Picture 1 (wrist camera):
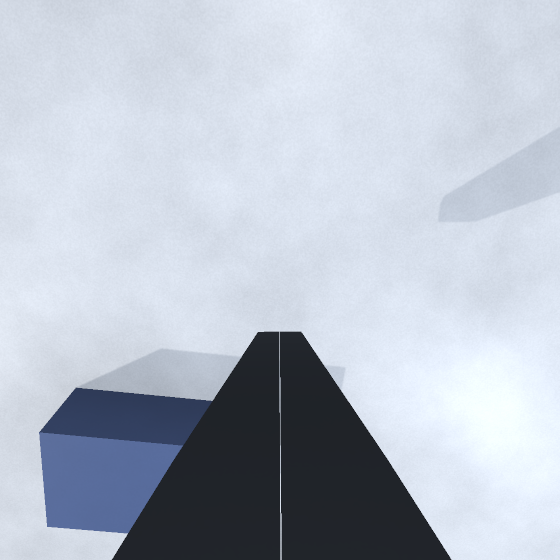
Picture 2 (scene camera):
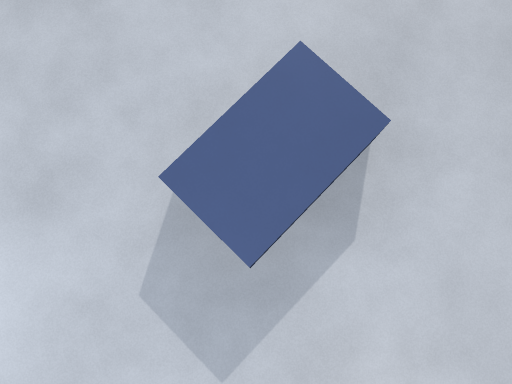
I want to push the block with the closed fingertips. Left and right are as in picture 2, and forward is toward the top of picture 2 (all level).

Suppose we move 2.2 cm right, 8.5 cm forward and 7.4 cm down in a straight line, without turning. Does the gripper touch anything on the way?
Yes
